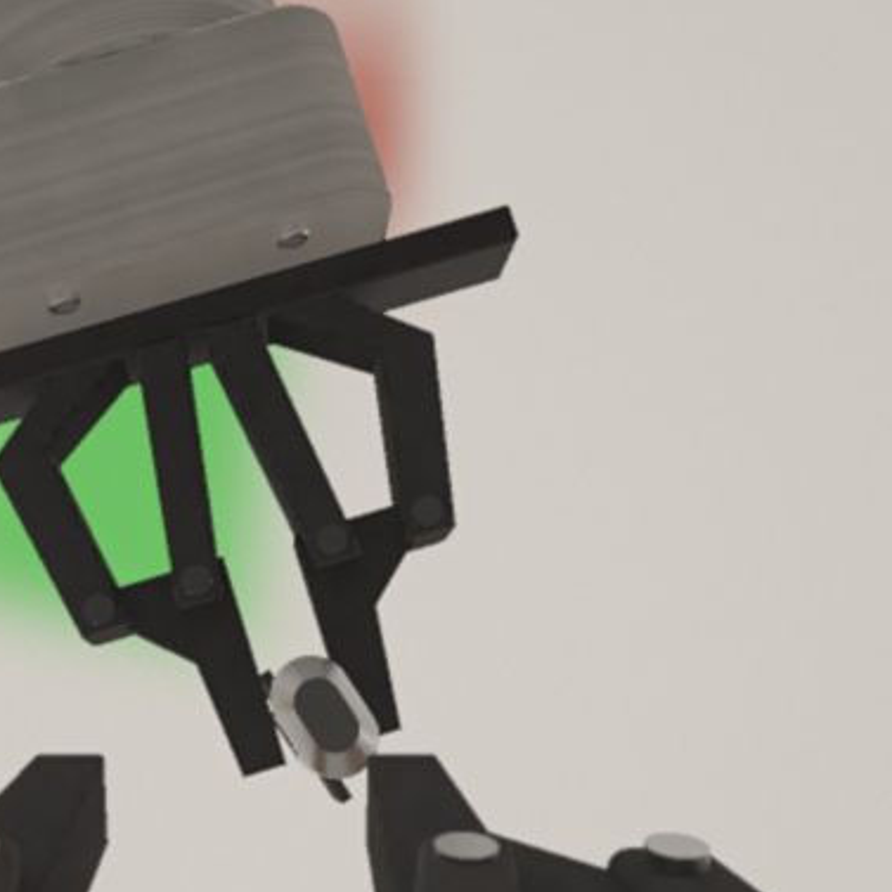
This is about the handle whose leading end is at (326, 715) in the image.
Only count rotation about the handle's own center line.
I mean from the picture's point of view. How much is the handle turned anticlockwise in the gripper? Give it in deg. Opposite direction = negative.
16.0

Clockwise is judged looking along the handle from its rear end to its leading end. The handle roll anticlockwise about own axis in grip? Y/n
no

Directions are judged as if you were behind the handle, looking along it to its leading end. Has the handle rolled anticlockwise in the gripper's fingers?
no

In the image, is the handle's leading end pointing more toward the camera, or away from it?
toward

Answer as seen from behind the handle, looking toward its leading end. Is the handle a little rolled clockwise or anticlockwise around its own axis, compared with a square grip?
clockwise
